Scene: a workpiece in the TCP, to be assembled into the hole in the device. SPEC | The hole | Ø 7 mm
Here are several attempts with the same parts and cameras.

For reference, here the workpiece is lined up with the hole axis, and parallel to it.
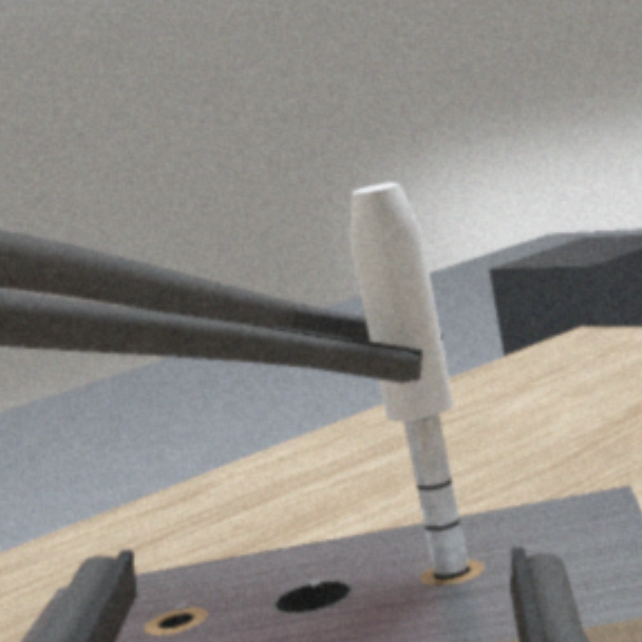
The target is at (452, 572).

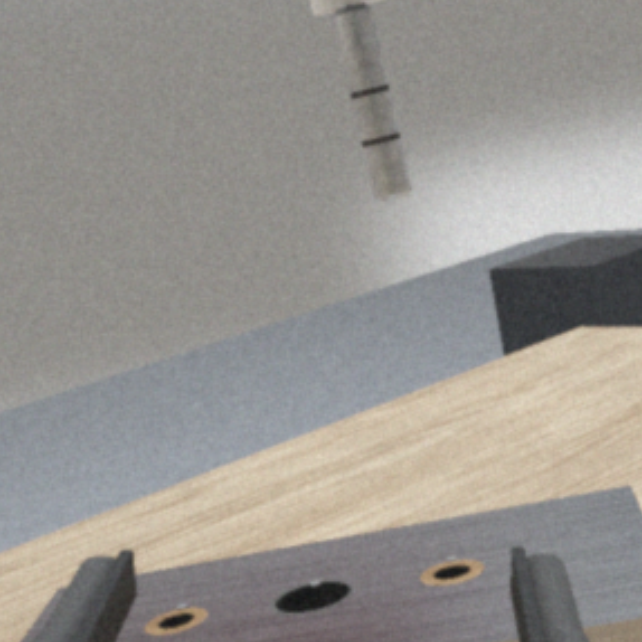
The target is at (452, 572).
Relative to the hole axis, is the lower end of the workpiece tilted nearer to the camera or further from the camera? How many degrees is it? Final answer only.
0 deg
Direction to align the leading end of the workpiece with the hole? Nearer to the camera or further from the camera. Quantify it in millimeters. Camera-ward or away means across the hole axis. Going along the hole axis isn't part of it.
0 mm
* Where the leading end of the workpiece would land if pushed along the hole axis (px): (466, 569)
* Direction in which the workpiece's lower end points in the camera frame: [0.23, 0.92, 0.32]

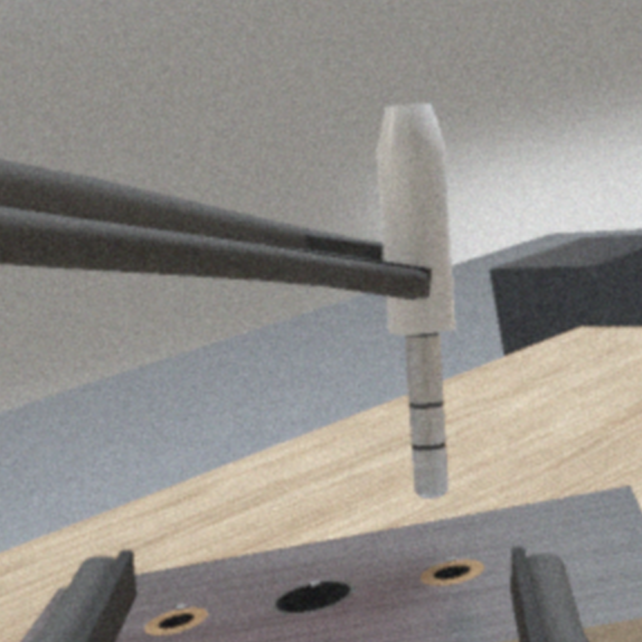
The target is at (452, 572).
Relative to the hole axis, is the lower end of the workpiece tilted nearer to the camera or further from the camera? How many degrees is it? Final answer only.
Nearer, 4 deg
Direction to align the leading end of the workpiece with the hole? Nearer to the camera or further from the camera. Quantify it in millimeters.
Nearer, 9 mm
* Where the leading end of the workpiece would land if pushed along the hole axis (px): (443, 556)
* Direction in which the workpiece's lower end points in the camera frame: [0.06, 0.97, 0.25]

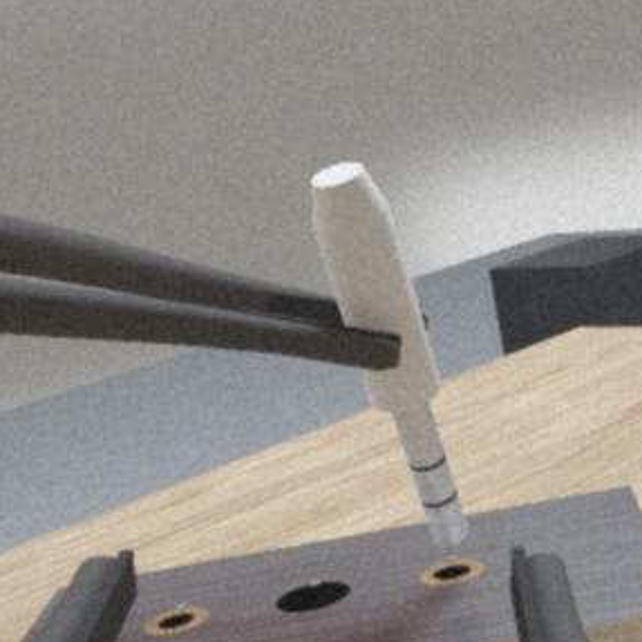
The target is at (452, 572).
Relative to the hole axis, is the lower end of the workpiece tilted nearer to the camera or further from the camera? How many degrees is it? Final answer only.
Further, 16 deg
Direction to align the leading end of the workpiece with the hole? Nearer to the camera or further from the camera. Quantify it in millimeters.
Further, 4 mm
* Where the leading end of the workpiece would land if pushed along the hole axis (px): (460, 579)
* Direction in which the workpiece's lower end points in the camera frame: [0.27, 0.78, 0.57]

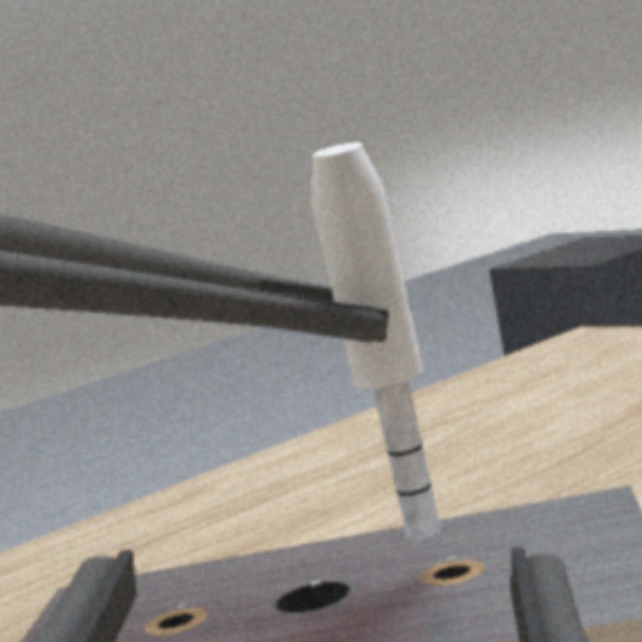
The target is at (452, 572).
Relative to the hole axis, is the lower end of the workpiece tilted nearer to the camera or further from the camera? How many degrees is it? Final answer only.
Further, 5 deg
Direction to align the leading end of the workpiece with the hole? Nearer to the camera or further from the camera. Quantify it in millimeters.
Nearer, 1 mm
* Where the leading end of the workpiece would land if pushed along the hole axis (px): (432, 574)
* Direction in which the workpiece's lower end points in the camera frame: [0.21, 0.89, 0.40]

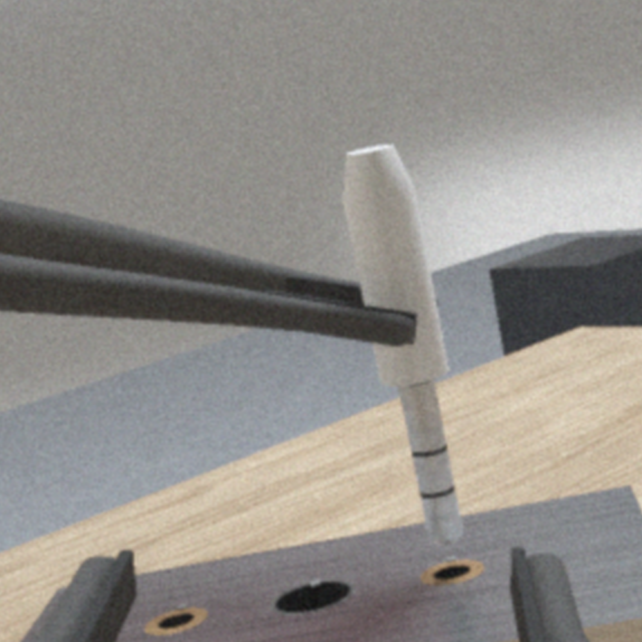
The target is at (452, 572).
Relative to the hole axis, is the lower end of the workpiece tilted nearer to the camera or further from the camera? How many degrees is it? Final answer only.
0 deg
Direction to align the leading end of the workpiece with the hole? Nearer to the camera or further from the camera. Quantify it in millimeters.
0 mm
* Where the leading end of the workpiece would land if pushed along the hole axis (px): (453, 572)
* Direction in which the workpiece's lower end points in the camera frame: [0.19, 0.92, 0.33]

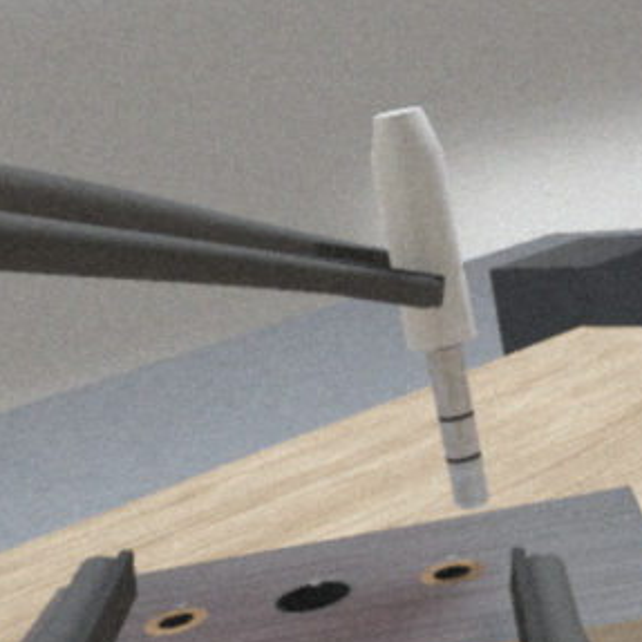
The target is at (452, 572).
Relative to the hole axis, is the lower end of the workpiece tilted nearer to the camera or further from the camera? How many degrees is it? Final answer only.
Further, 1 deg
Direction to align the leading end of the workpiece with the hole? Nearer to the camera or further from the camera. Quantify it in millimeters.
Nearer, 2 mm
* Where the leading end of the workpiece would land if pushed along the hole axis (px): (483, 562)
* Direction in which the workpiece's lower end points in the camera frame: [0.20, 0.92, 0.34]

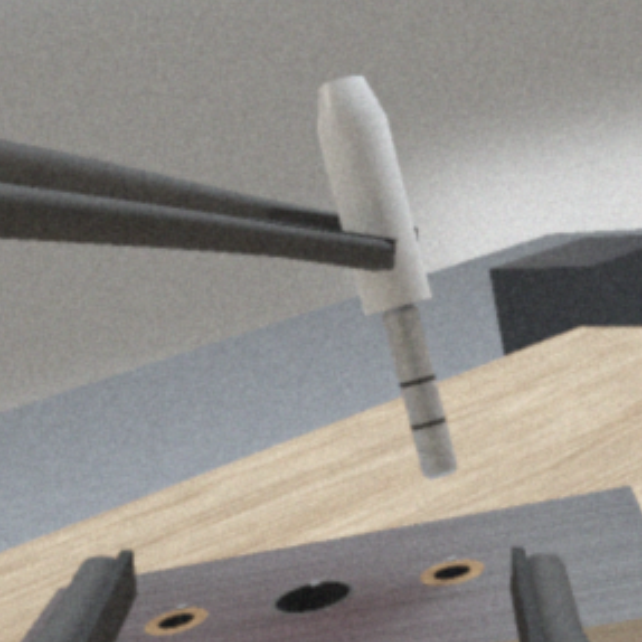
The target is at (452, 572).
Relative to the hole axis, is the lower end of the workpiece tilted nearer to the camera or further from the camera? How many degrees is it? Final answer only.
Nearer, 10 deg
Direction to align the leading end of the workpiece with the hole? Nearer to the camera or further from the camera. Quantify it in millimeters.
0 mm
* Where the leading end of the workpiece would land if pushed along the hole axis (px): (460, 571)
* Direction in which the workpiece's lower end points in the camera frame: [0.25, 0.95, 0.16]
